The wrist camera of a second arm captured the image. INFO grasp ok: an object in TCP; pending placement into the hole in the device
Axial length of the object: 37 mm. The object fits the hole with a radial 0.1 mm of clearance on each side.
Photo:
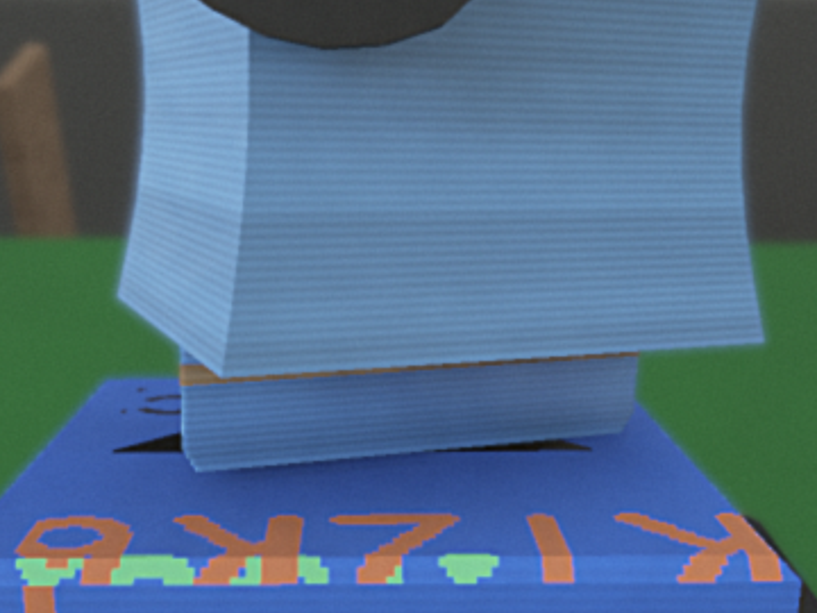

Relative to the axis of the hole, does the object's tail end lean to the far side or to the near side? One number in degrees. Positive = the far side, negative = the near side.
+1
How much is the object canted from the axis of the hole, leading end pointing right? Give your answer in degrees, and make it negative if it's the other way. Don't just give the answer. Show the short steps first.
Leading end at (410, 441)
20 mm back along its center line: (419, 122)
If it were straight, that would be at (413, 122)
The difference has a component of 6.9 px right
At about 16.6 px/mm, that's 6.9 / 16.6 = 0.4 mm
Its tail end leans asin(0.4 / 20) = 1° that way, so its leading end points left
Answer: -1
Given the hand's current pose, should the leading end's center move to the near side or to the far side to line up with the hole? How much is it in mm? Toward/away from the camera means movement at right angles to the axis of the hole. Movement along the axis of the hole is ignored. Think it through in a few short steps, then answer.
Leading end at (410, 441), hole at (353, 441)
Gap along the axis ≈ 0.5 mm
Pushed straight in, it lands at (410, 449)
Its miss has a component of 8.0 px to the near side
Scale that way ≈ 4.23 px/mm
Offset = 8.0 / 4.23 = 1.9 mm
Answer: Far side, 1.9 mm
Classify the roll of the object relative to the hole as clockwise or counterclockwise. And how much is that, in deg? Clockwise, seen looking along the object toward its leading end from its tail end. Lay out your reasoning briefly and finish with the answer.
Across its leading end, its midline runs from (193, 461) to (600, 424)
Matched to the hole, that would run from (188, 438) to (630, 445)
So it's rolled about 21° counterclockwise
Answer: Counterclockwise, 21°
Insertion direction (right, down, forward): [0.00, 0.95, 0.30]
